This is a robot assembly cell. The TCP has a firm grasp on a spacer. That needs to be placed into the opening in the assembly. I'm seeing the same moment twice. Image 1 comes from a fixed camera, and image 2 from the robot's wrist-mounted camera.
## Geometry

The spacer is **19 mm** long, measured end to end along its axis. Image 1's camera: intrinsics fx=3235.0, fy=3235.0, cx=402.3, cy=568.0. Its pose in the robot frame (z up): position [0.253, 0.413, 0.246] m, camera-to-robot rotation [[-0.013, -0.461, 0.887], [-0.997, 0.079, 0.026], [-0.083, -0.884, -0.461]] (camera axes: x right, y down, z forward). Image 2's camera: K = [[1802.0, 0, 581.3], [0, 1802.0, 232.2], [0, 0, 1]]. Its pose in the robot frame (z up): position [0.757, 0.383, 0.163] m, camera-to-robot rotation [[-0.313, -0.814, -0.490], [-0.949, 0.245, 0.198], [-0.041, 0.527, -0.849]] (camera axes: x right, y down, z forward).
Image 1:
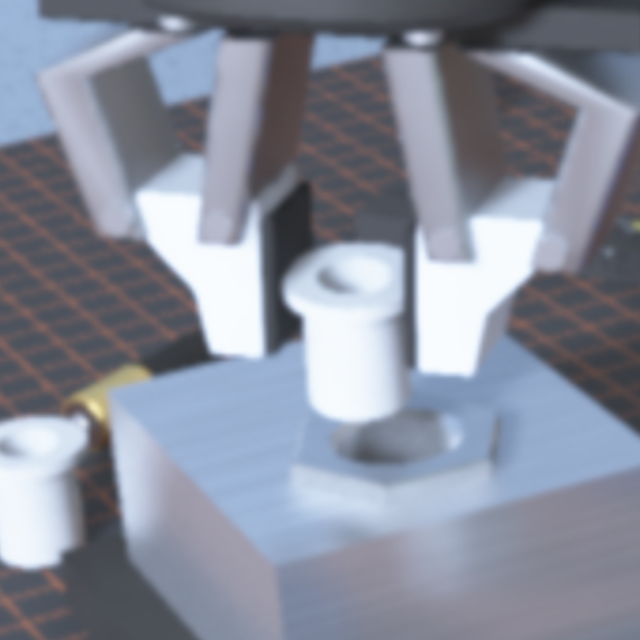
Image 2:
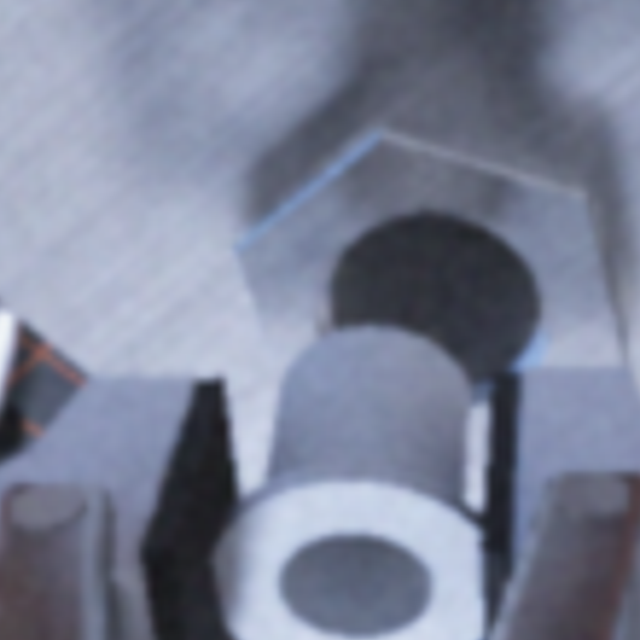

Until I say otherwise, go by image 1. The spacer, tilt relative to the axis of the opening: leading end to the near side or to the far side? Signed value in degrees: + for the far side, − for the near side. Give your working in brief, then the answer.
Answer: Leading end at (360, 393)
10 mm back along its center line: (357, 333)
If it were straight, that would be at (354, 331)
The difference has a component of 2.6 px to the near side
At about 2.74 px/mm, that's 2.6 / 2.74 = 0.9 mm
Its rear end leans asin(0.9 / 10) = 5° that way, so its leading end points to the far side
=> 5
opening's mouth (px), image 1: (396, 436)
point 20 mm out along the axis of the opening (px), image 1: (384, 311)
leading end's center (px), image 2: (375, 400)
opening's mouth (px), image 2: (433, 312)
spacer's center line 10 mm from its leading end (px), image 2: (365, 491)
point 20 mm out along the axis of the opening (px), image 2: (401, 471)
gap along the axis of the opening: 8.0 mm
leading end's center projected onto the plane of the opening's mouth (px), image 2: (388, 341)
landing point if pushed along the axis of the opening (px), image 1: (365, 443)
